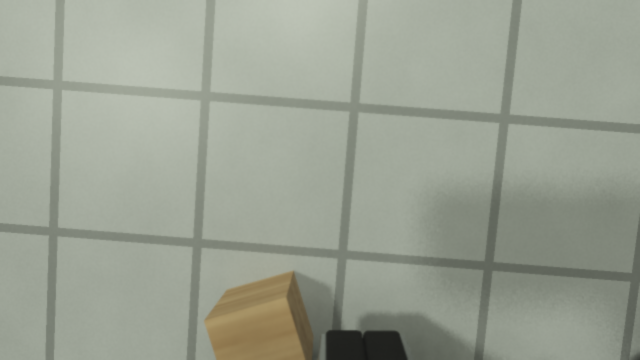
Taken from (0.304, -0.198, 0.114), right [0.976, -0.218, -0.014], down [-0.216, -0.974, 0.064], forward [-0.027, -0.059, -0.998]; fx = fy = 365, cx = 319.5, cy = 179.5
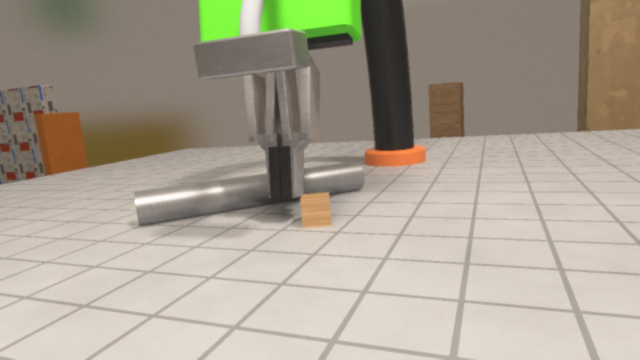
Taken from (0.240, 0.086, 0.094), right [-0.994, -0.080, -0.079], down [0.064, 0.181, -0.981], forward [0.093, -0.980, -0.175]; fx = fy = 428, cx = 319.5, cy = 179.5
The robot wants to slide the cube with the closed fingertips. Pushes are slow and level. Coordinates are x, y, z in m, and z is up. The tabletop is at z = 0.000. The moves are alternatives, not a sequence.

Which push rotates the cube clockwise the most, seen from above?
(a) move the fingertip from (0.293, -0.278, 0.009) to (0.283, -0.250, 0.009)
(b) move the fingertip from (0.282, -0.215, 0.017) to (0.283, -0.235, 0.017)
(b)

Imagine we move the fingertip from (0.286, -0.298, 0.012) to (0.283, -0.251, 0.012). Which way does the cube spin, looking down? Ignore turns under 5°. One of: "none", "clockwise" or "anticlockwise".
anticlockwise

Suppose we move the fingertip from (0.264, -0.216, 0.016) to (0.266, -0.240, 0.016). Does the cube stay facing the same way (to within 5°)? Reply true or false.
false

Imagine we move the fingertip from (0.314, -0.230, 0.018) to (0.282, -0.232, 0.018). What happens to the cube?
It slides, and turns counterclockwise by about 30° (seen from above).
